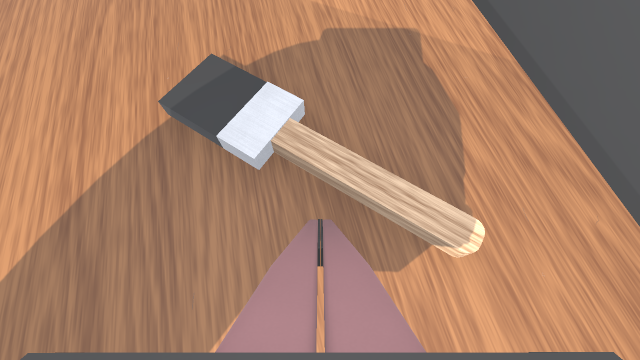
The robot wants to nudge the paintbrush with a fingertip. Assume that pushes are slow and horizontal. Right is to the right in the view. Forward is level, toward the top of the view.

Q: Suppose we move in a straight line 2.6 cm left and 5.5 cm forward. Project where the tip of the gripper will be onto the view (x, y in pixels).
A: (275, 132)

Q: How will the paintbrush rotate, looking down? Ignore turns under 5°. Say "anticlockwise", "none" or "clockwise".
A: none

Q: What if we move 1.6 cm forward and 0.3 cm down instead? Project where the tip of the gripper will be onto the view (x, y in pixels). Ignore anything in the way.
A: (320, 198)

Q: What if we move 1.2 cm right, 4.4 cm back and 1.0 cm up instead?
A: (351, 329)

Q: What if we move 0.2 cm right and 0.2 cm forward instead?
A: (323, 222)
